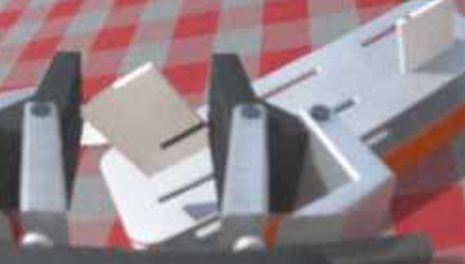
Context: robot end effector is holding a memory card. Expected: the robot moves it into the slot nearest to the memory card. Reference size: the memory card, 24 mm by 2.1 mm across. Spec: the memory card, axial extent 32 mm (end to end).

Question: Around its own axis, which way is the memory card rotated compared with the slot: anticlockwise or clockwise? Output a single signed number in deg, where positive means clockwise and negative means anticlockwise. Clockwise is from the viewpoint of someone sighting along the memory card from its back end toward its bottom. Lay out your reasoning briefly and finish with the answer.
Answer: Across its bottom, its midline runs from [148, 176] to [219, 138]
Matched to the slot, that would run from [150, 185] to [216, 130]
So it's rolled about 18° clockwise
So: 18
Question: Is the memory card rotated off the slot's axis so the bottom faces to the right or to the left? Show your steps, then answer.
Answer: Bottom at [183, 158]
30 mm back along its center line: [116, 92]
If it were straight, that would be at [151, 73]
The difference has a component of 39.1 px to the left
At about 3.97 px/mm, that's 39.1 / 3.97 = 9.8 mm
Its back end leans asin(9.8 / 30) = 19° that way, so its bottom points to the right
So: Right
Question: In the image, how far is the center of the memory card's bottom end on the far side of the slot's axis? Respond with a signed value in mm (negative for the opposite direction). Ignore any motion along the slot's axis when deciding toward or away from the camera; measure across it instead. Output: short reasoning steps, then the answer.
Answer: Bottom at [183, 158], slot at [196, 182]
Gap along the axis ≈ 14.0 mm
Pushed straight in, it lands at [195, 191]
Its miss has a component of 8.3 px nearer to the camera
Scale that way ≈ 2.31 px/mm
Offset = 8.3 / 2.31 = 3.6 mm
So: -3.6
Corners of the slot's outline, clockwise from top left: [157, 196], [231, 161], [235, 166], [160, 202]
